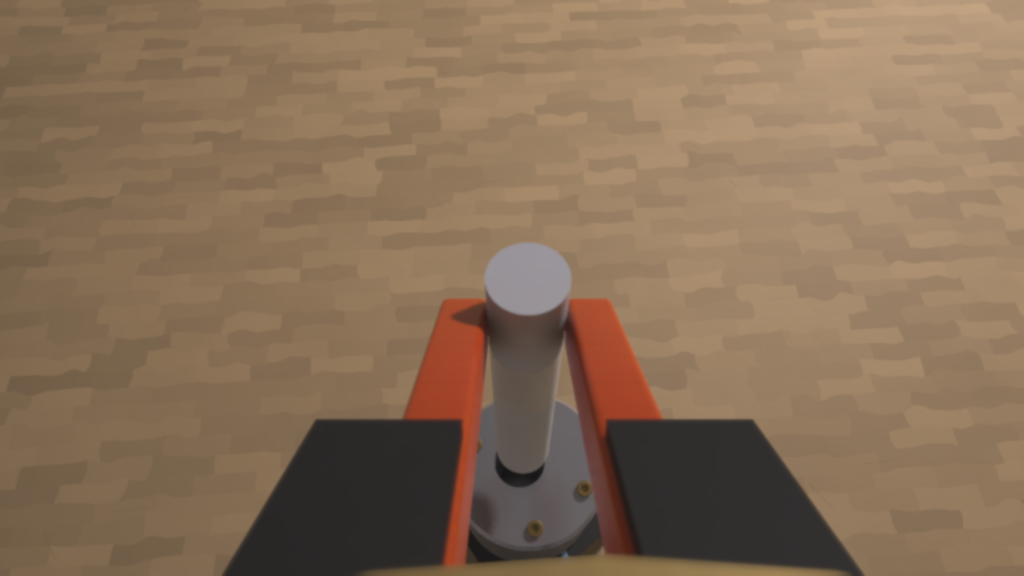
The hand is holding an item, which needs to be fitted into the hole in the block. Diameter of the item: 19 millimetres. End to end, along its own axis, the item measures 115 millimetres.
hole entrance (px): (519, 461)
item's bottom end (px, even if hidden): (522, 448)
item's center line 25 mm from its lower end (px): (523, 424)
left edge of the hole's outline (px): (494, 461)
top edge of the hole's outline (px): (519, 436)
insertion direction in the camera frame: [0.00, 0.45, 0.89]
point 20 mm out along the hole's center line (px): (519, 449)
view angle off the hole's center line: 12°

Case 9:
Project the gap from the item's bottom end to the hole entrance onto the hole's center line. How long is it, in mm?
Can't tell exactly when looking along the axis: about 4 to 31 mm. A side view would settle it.
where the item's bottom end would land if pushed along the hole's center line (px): (522, 459)
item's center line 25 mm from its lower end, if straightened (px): (523, 430)

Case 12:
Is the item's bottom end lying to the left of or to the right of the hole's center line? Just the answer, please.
right

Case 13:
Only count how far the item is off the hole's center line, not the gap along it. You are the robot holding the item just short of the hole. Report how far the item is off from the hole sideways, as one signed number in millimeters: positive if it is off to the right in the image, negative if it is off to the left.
+1 mm

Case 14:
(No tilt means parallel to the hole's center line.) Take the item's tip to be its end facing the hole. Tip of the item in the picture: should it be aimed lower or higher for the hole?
higher

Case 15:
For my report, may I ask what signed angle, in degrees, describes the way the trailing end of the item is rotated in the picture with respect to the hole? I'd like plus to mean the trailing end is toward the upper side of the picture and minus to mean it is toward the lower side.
+5°
